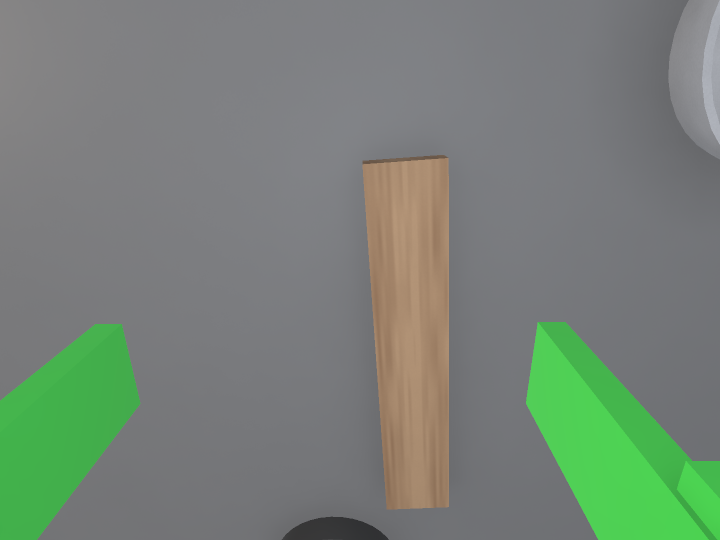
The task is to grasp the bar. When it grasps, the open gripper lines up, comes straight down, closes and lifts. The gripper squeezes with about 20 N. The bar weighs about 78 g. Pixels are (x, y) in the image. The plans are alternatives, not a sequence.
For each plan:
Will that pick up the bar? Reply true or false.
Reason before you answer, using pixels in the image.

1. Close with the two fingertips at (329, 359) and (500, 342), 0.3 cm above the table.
Way in: clear.
The fingers overlap it by 1.2 cm from their tips.
Width at the pads: 4.1 cm
Once gripped, the pads press on it head-on.
Weight: about 78 g
Center of mass: (411, 355), 0.0 cm horizontally from the middle of where it's gripped
The pads can hold that.
Answer: true

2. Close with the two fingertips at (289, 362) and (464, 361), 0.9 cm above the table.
Way in: clear.
The fingers overlap it by 0.6 cm from their tips.
Width at the pads: 4.0 cm
Once gripped, the pads press on it head-on.
Weight: about 78 g
Center of mass: (411, 355), 0.3 cm horizontally from the middle of where it's gripped
The pads can hold that.
Answer: true

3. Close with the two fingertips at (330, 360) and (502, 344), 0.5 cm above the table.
Way in: clear.
The fingers overlap it by 1.0 cm from their tips.
Width at the pads: 4.1 cm
Once gripped, the pads press on it head-on.
Weight: about 78 g
Center of mass: (411, 355), 0.0 cm horizontally from the middle of where it's gripped
The pads can hold that.
Answer: true
